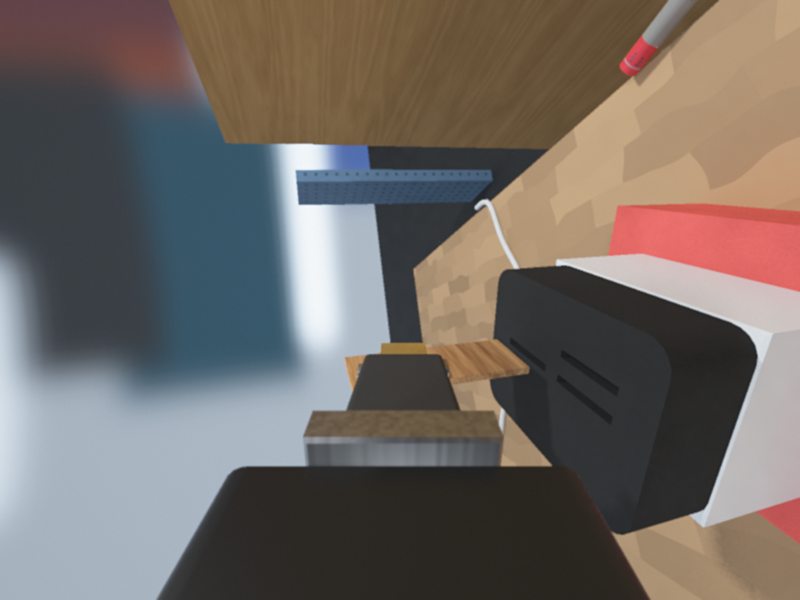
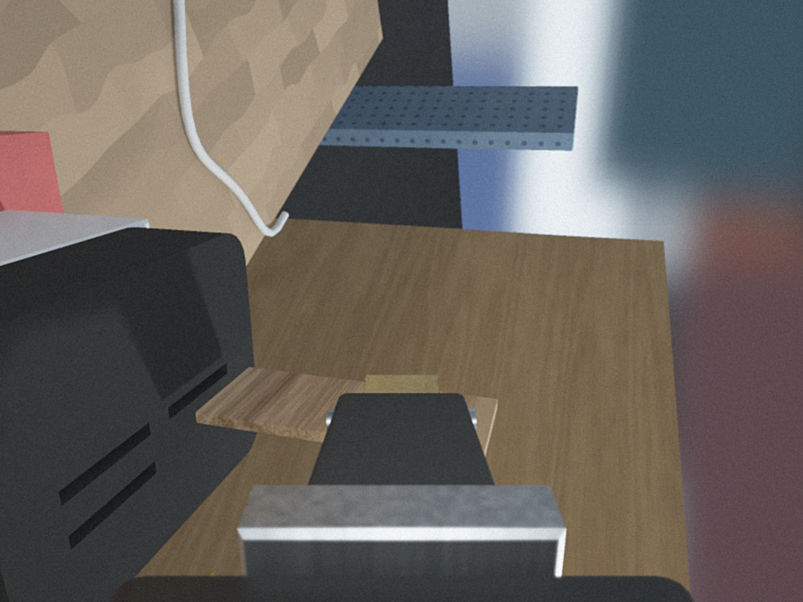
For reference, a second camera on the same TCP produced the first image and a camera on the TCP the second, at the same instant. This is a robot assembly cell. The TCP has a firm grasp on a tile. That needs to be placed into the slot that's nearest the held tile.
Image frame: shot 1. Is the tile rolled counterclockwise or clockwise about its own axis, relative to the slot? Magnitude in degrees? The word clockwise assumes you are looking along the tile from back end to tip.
0°

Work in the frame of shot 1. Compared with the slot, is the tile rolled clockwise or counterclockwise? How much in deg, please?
0°

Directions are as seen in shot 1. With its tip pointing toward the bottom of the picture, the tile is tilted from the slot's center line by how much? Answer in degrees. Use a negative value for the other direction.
0

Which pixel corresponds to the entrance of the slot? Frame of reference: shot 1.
[526, 353]

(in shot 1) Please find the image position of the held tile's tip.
[511, 355]

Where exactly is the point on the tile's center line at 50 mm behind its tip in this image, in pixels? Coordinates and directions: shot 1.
[404, 369]

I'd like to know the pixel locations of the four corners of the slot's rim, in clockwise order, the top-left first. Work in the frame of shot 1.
[510, 337], [546, 364], [545, 372], [509, 343]

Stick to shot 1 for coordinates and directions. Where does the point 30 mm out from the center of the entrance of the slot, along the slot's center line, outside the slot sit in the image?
[465, 361]

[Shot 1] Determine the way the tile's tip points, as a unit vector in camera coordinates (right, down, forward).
[0.97, -0.08, 0.25]

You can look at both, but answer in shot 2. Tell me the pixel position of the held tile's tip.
[224, 392]

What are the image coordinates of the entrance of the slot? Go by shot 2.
[200, 389]

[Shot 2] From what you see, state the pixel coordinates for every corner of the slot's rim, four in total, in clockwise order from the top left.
[167, 407], [226, 362], [227, 373], [169, 419]

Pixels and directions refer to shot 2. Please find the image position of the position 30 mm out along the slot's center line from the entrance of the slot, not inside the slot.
[299, 403]

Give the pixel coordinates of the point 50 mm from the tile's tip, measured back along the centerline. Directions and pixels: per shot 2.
[399, 417]

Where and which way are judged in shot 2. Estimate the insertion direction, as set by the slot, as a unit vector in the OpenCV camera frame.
[-0.96, -0.09, 0.25]

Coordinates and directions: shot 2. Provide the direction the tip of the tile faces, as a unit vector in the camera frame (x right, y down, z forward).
[-0.97, -0.09, 0.24]

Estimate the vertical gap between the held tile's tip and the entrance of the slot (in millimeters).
7 mm

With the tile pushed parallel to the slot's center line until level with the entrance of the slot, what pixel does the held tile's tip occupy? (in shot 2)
[200, 389]

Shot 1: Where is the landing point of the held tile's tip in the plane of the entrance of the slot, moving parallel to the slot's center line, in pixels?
[526, 353]
